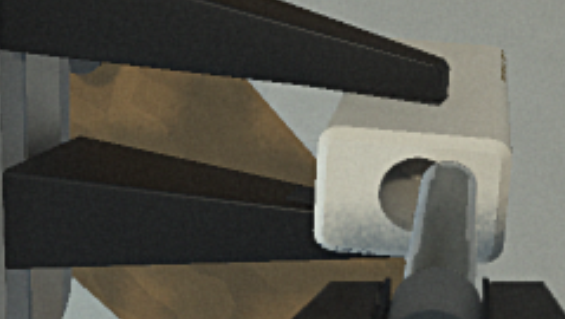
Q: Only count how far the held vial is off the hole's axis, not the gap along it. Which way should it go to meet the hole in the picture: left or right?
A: Left
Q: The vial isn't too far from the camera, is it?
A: No, it isn't.
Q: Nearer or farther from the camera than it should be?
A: nearer
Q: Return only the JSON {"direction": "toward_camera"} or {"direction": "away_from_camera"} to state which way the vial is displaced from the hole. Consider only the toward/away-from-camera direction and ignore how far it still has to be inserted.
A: {"direction": "toward_camera"}
